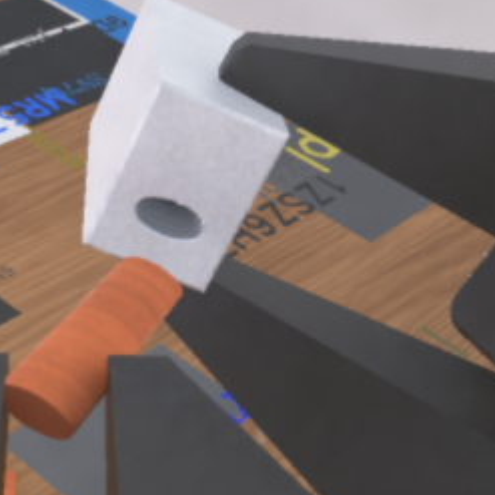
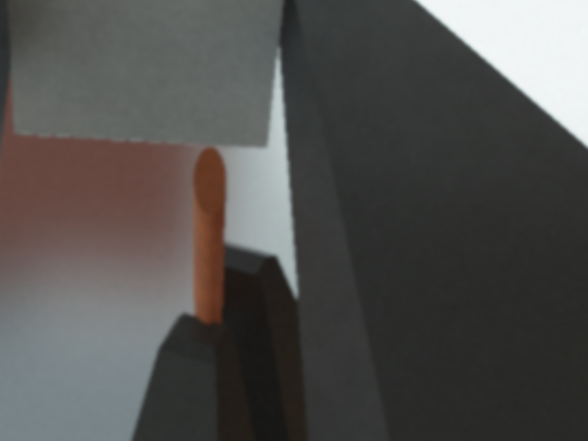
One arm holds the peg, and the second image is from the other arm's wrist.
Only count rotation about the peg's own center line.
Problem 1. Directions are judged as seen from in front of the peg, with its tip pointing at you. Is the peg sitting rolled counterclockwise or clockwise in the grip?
Counterclockwise
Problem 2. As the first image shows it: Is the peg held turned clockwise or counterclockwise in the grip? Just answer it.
Clockwise
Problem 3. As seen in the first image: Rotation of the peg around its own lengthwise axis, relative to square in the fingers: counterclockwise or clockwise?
Clockwise
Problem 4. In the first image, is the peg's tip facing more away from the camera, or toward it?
Away
